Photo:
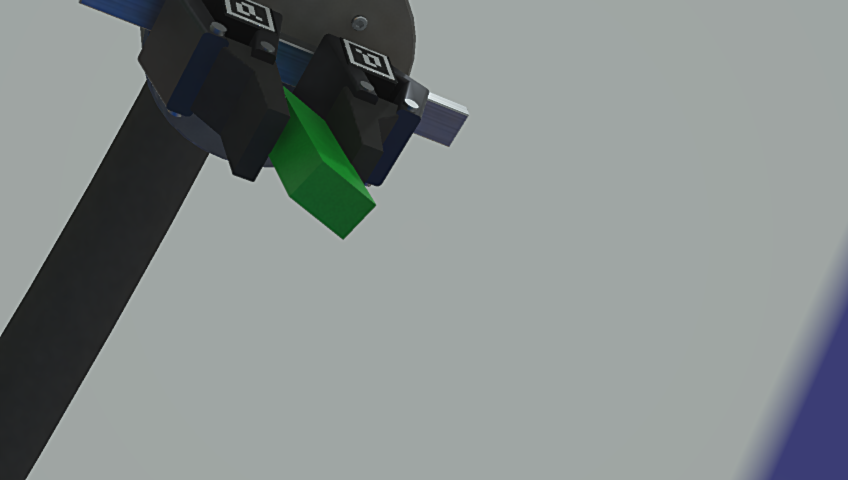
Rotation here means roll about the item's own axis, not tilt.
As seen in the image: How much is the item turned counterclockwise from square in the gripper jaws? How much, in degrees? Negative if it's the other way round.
-18
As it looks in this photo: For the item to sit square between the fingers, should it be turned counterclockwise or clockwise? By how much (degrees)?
18° counterclockwise
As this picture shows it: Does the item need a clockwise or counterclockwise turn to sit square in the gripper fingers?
Counterclockwise
